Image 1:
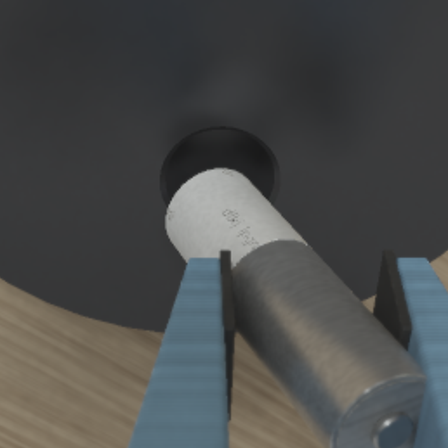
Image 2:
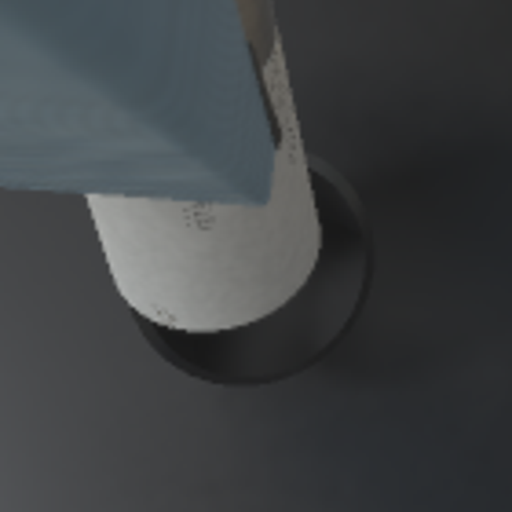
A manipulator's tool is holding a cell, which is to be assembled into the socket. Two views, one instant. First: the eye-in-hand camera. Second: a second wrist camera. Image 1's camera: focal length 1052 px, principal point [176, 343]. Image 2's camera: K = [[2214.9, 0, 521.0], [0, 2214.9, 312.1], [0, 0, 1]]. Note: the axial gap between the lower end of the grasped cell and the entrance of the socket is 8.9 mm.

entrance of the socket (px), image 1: [220, 182]
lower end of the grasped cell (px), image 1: [210, 211]
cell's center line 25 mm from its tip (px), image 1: [287, 304]
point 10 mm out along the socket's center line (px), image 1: [222, 215]
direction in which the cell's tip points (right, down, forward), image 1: [-0.37, -0.57, 0.73]
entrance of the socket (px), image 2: [248, 262]
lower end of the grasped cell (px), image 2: [216, 249]
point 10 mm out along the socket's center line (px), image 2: [215, 221]
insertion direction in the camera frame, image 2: [0.11, 0.26, 0.96]
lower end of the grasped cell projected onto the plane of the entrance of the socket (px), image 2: [246, 284]
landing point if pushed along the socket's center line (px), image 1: [208, 182]
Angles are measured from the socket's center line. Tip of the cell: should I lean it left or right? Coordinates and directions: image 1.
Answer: Right.
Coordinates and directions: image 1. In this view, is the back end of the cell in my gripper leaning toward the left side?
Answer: No
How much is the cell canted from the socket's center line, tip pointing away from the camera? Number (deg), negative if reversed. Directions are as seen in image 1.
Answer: -2
